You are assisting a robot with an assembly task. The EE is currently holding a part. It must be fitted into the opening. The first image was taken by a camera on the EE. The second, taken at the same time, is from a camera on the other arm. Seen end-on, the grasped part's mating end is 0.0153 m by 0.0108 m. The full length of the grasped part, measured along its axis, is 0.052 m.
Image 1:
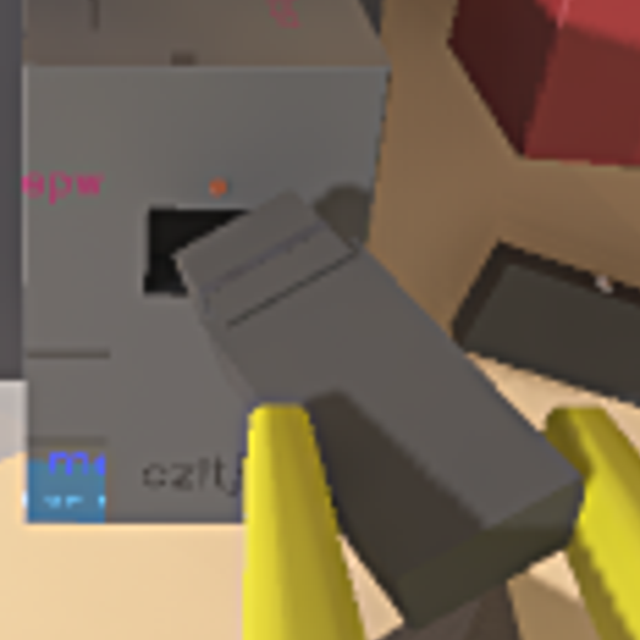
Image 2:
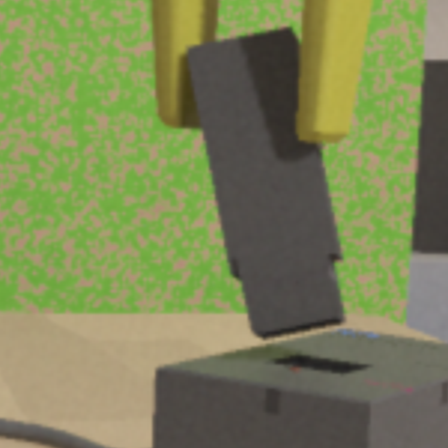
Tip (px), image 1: (243, 254)
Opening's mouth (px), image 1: (212, 252)
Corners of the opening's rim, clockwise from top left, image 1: (147, 208), (284, 208), (275, 295), (143, 295)
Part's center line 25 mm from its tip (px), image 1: (349, 381)
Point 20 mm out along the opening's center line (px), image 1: (228, 336)
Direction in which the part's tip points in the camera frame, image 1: [-0.34, -0.63, 0.70]
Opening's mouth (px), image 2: (320, 364)
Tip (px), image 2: (300, 329)
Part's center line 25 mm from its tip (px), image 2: (272, 191)
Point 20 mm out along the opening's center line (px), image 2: (326, 251)
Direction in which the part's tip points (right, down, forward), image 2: [0.21, 0.98, -0.08]
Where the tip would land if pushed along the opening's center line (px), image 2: (298, 364)
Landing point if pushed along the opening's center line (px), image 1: (237, 230)
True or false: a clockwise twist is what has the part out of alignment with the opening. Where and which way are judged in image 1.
False
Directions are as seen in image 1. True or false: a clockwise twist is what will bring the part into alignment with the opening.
True
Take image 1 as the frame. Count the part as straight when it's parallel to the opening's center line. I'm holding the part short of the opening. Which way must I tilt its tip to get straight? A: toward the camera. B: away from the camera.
B
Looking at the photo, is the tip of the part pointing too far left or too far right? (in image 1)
It's pointing too far left.
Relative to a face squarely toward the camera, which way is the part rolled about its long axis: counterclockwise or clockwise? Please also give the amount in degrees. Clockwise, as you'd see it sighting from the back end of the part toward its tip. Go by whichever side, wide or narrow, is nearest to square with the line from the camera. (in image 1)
15° clockwise
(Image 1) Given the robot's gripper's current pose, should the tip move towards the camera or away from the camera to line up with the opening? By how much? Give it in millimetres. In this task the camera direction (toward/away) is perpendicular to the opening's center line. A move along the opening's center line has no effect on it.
2.1 mm away
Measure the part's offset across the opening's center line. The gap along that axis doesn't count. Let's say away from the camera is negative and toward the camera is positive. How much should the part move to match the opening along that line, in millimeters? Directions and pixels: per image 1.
-2.1 mm
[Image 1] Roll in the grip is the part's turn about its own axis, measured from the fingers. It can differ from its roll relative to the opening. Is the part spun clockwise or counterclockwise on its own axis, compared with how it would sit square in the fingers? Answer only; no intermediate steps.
Counterclockwise
